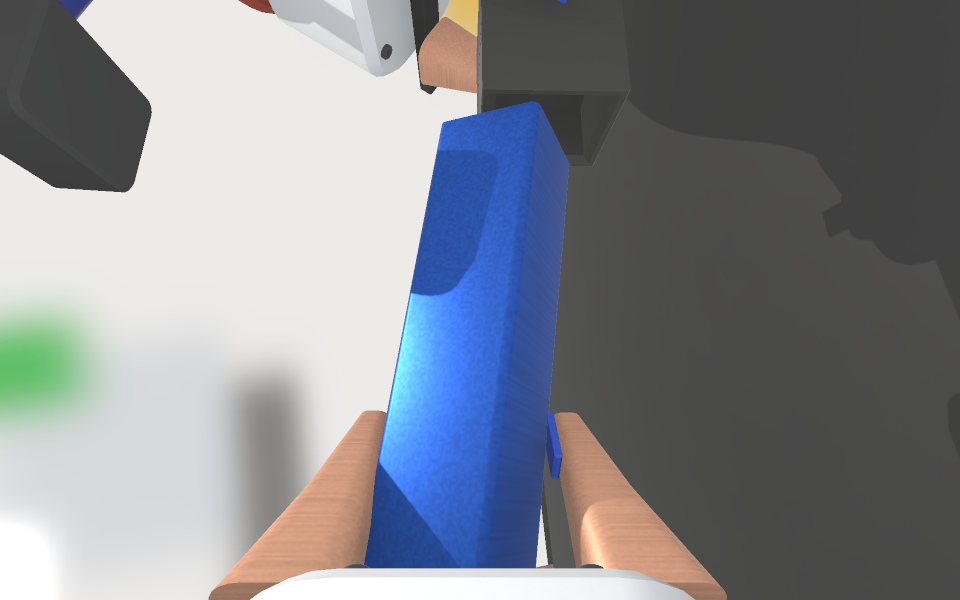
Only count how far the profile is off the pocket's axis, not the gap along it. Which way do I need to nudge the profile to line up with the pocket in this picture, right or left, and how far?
Right, 11 mm
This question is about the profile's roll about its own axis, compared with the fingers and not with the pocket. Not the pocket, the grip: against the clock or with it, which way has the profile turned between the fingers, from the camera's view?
against
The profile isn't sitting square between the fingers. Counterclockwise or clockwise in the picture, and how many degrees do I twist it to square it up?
Clockwise, 28°
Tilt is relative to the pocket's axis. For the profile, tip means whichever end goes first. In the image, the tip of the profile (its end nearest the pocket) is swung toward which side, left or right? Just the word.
right
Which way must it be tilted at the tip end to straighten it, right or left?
left
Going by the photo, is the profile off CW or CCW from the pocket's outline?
It's off 29° CCW.
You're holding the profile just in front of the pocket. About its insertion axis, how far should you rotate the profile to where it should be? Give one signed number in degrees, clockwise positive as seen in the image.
+29°
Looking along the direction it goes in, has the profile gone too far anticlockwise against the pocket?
Yes
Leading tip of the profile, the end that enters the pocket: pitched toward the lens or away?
Away
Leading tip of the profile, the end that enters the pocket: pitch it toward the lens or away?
Toward the lens
